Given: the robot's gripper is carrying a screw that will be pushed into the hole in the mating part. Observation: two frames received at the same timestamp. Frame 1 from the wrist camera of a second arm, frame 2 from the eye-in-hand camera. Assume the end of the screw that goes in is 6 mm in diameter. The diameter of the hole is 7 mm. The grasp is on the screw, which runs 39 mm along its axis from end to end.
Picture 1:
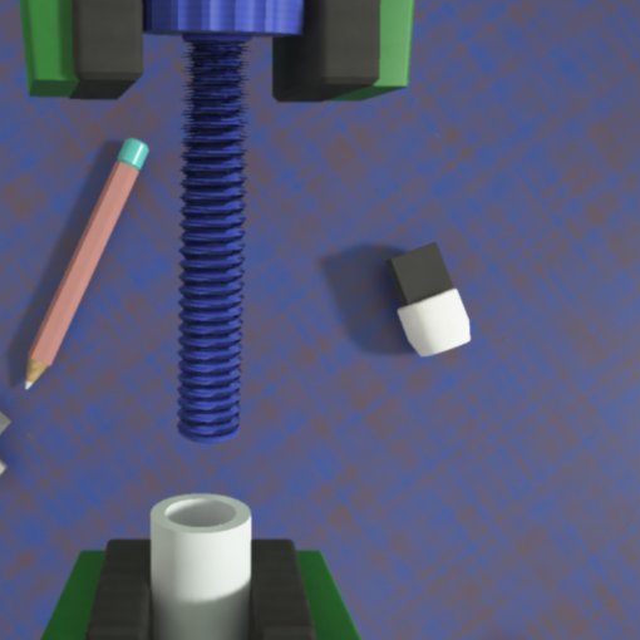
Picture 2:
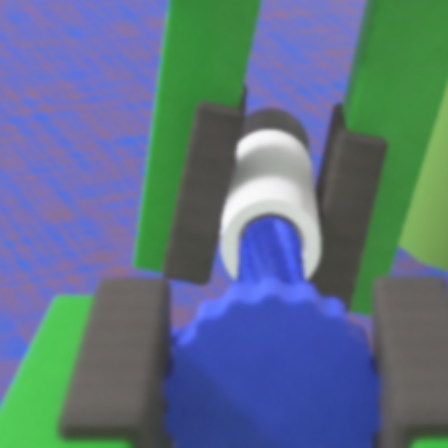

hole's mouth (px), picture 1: [200, 512]
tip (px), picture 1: [208, 431]
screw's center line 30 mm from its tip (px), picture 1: [215, 101]
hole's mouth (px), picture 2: [270, 246]
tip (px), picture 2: [270, 248]
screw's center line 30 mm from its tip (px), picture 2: [271, 356]
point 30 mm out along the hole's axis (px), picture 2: [271, 377]
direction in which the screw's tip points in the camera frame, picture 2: [0.00, -0.04, 1.00]
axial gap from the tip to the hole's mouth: 9.2 mm
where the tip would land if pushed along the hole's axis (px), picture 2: [270, 216]
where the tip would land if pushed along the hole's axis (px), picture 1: [208, 524]

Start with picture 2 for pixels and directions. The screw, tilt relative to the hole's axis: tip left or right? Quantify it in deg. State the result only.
0°

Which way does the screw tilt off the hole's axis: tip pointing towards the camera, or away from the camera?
away

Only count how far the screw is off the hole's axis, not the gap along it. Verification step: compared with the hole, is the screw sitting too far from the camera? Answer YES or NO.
NO

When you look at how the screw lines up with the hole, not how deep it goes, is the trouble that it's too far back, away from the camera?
No

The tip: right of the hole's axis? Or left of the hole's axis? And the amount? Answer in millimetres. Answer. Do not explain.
0.0 mm
